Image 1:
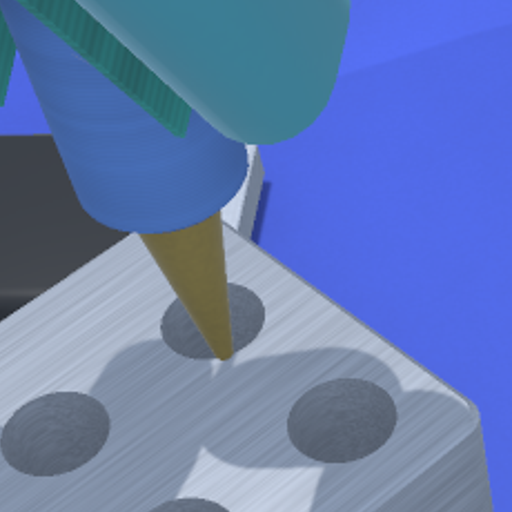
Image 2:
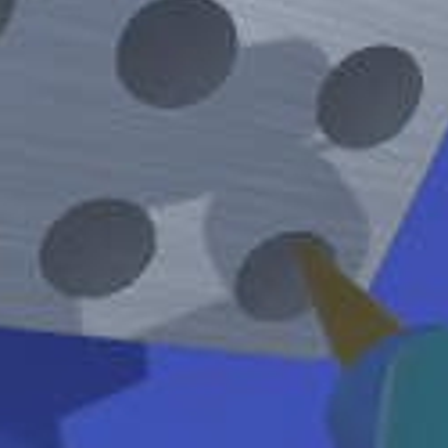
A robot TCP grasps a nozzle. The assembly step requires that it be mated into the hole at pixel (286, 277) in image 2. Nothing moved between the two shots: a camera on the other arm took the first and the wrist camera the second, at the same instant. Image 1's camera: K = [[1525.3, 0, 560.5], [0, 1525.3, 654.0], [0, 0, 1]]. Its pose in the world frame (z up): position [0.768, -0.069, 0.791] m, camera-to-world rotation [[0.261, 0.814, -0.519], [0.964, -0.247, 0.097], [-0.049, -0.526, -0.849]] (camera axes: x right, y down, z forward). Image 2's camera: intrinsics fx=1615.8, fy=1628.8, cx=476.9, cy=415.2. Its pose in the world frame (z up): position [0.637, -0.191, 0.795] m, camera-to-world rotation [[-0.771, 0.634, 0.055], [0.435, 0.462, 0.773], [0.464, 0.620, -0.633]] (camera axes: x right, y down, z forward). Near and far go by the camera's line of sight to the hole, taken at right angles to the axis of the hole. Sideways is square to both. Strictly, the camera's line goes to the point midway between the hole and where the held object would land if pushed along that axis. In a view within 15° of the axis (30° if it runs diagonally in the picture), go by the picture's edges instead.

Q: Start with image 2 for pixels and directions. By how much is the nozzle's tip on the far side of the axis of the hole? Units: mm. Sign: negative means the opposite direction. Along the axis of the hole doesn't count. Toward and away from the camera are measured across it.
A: -10.7

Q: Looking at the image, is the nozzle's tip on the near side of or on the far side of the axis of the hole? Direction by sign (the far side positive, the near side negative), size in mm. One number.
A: -10.7

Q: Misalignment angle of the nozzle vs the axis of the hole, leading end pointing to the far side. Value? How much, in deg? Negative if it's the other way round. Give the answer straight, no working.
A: 0.0

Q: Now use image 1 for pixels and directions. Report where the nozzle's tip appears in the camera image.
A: [224, 353]

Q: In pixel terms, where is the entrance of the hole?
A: [342, 419]

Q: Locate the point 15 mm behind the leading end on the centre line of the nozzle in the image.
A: [187, 246]

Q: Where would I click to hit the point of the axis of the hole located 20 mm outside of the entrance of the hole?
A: [307, 286]

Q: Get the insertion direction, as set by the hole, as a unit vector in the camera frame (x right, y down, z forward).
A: [0.05, 0.53, 0.85]

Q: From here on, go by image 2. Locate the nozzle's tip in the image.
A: [302, 249]

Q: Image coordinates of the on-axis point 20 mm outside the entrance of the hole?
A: [362, 388]

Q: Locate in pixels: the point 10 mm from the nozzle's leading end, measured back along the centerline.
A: [342, 306]

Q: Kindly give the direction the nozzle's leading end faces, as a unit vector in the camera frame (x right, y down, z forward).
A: [-0.46, -0.62, 0.63]

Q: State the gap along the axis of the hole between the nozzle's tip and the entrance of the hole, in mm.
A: 9.4

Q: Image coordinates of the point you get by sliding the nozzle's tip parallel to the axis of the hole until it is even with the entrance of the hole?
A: [266, 199]

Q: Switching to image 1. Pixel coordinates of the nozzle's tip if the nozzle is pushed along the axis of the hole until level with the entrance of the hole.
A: [244, 412]
